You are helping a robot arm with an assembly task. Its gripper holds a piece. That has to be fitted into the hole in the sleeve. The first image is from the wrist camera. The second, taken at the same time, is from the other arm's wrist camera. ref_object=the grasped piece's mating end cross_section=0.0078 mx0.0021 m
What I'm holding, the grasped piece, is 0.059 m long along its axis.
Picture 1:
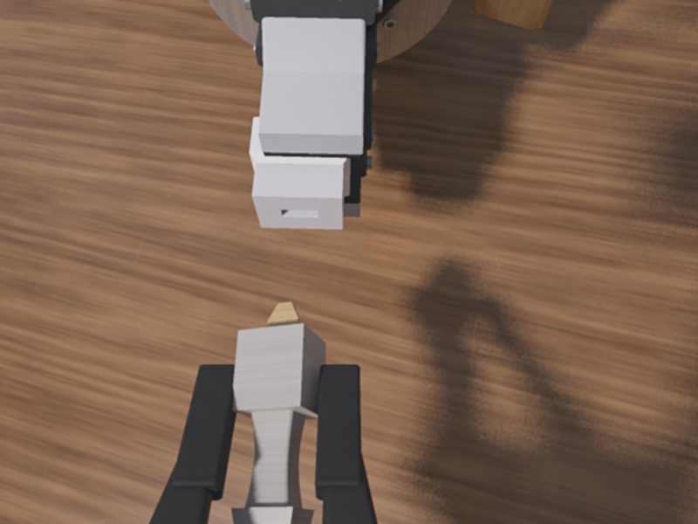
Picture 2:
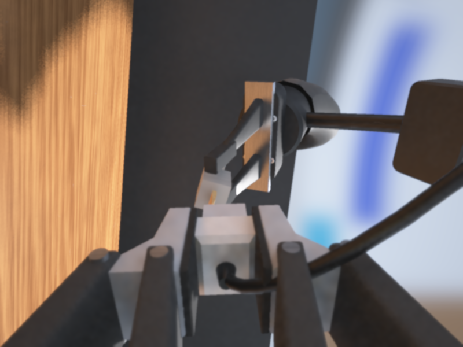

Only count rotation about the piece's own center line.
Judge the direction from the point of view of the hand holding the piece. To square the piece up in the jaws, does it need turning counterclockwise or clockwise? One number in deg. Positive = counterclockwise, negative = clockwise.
-18
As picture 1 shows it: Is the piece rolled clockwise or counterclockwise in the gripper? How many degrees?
Counterclockwise, 18 deg
